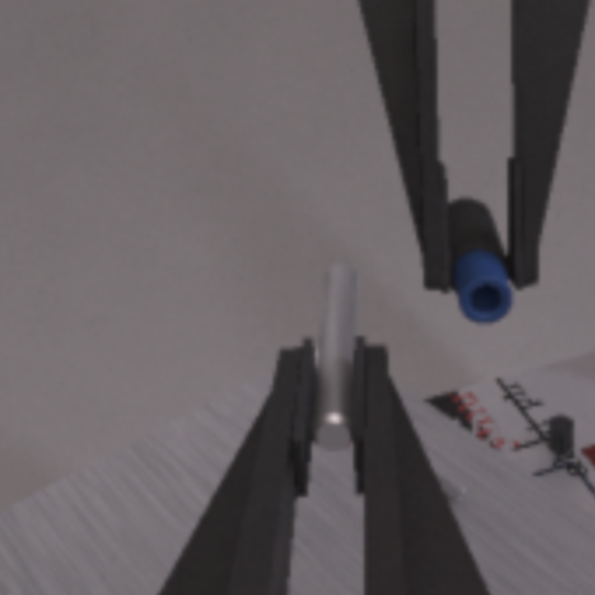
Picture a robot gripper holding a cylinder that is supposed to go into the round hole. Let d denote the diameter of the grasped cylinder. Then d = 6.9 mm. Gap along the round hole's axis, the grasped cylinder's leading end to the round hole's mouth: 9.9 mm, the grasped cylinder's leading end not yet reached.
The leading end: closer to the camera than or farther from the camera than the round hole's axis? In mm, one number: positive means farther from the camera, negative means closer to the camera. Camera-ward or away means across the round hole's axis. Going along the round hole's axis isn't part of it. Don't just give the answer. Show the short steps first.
Leading end at (341, 277), round hole at (486, 301)
Gap along the axis ≈ 9.9 mm
Pushed straight in, it lands at (341, 255)
Its miss has a component of 67.0 px closer to the camera
Scale that way ≈ 4.06 px/mm
Offset = 67.0 / 4.06 = 16.5 mm
So: -16.5
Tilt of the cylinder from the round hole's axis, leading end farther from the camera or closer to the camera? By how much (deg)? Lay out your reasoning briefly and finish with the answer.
Leading end at (341, 277)
50 mm back along its center line: (334, 413)
If it were straight, that would be at (342, 425)
The difference has a component of 12.3 px closer to the camera
At about 5.27 px/mm, that's 12.3 / 5.27 = 2.3 mm
Its tail end leans asin(2.3 / 50) = 3° that way, so its leading end points farther from the camera
So: 3 deg farther
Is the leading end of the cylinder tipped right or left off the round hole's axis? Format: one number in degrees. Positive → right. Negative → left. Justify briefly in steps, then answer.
Leading end at (341, 277)
50 mm back along its center line: (334, 413)
If it were straight, that would be at (342, 425)
The difference has a component of 6.2 px left
At about 6.29 px/mm, that's 6.2 / 6.29 = 1.0 mm
Its tail end leans asin(1.0 / 50) = 1° that way, so its leading end points right
So: +1
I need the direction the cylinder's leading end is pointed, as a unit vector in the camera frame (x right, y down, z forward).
[-0.01, -0.35, 0.94]
